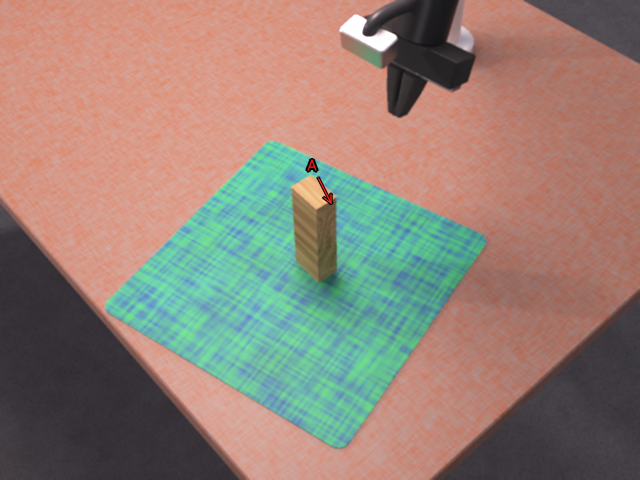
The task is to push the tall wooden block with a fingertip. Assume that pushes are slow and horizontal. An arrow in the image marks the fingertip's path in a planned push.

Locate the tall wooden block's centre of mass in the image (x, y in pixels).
(315, 230)

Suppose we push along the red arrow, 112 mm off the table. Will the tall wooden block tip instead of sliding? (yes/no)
yes
